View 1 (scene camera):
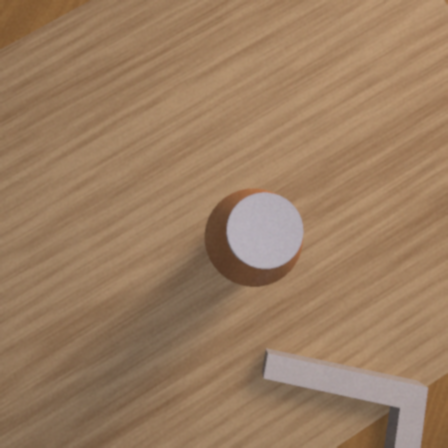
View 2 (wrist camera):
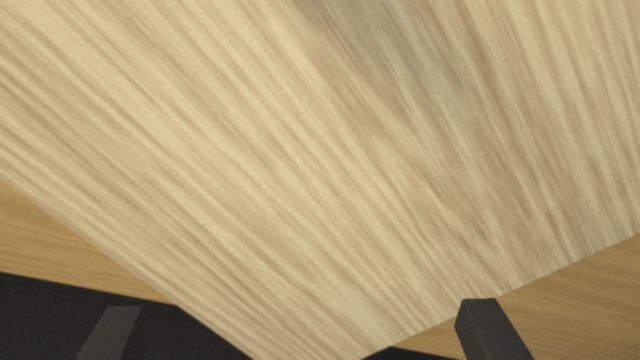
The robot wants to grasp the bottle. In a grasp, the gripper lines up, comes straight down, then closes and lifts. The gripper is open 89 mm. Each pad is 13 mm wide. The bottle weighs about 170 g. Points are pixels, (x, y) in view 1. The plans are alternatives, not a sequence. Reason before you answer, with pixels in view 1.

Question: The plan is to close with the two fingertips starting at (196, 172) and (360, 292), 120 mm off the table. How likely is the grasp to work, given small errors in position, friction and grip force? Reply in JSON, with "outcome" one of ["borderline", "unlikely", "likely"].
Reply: Way in: clear.
The fingers overlap it by 22 mm from their tips.
Width at the pads: 29 mm
Once gripped, the pads press on it head-on.
Weight: about 170 g
Center of mass: (247, 240), 6 mm horizontally from the middle of where it's gripped
The pads can hold that.
Answer: {"outcome": "likely"}

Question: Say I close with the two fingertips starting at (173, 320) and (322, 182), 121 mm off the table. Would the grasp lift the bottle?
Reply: Way in: clear.
The fingers overlap it by 21 mm from their tips.
Width at the pads: 28 mm
Once gripped, the pads press on it head-on.
Weight: about 170 g
Center of mass: (247, 240), 2 mm horizontally from the middle of where it's gripped
The pads can hold that.
Answer: Yes

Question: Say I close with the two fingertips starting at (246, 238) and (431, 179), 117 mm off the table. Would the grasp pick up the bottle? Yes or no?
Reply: Way in: a finger hits the bottle at (227, 224).
Answer: No
